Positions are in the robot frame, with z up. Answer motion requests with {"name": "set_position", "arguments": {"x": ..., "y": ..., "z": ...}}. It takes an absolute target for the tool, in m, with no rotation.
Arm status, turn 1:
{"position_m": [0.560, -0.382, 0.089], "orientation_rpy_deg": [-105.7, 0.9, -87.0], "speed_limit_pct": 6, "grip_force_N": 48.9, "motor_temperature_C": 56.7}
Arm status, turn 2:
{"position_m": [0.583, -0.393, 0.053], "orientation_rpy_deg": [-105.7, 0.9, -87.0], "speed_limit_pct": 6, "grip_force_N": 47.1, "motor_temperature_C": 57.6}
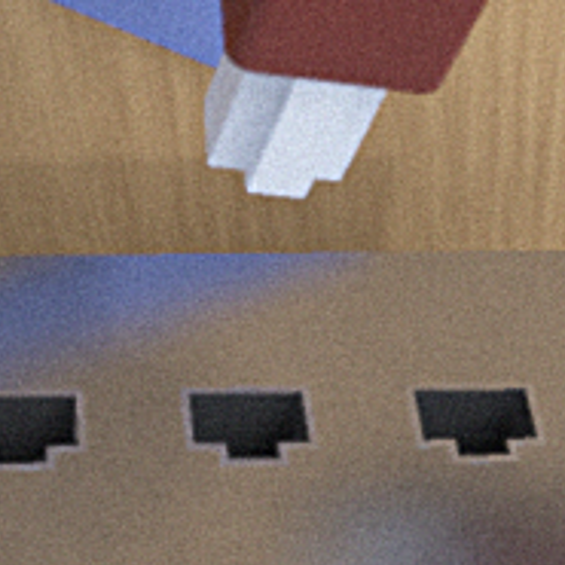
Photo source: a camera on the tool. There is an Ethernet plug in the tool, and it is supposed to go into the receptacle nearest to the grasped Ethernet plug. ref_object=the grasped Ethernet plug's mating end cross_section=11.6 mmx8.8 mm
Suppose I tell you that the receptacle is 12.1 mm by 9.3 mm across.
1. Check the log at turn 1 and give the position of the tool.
[0.560, -0.382, 0.089]
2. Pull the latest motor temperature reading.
57.6 C
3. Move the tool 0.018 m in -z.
{"name": "set_position", "arguments": {"x": 0.583, "y": -0.393, "z": 0.035}}
